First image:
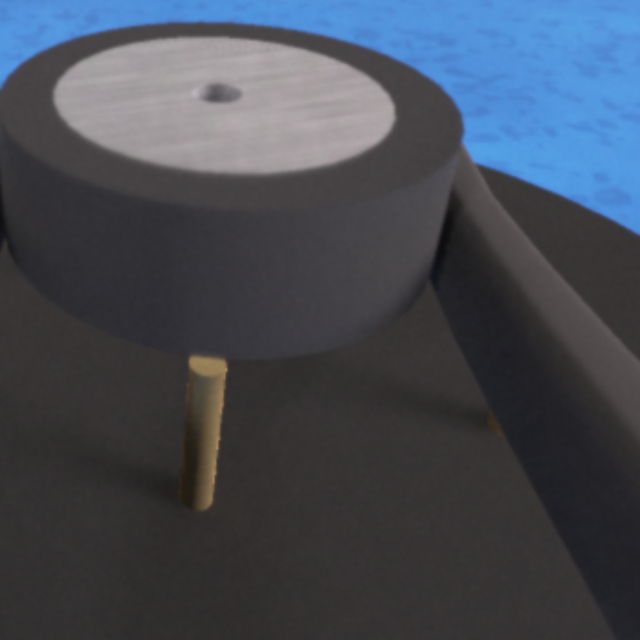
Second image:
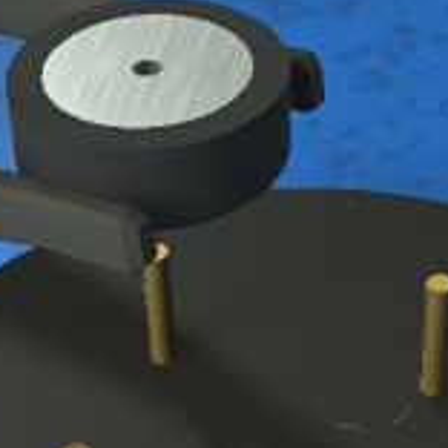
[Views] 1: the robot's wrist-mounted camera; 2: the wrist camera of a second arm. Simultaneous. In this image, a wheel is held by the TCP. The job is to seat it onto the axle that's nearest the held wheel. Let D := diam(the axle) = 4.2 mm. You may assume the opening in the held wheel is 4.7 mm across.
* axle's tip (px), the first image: [207, 363]
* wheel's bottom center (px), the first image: [206, 224]
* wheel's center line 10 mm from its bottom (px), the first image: [213, 139]
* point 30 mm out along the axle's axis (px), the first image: [228, 132]
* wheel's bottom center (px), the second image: [153, 150]
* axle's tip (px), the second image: [155, 251]
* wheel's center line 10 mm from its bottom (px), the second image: [149, 96]
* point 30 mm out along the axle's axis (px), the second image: [143, 96]
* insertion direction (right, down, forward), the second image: [0.00, 0.74, 0.67]
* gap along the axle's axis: 19 mm
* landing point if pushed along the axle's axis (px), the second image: [160, 246]
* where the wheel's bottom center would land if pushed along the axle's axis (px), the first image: [195, 362]
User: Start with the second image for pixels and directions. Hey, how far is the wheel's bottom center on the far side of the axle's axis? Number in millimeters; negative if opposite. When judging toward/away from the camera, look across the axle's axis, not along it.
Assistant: 1
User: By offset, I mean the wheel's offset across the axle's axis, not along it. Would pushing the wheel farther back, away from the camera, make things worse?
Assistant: Yes
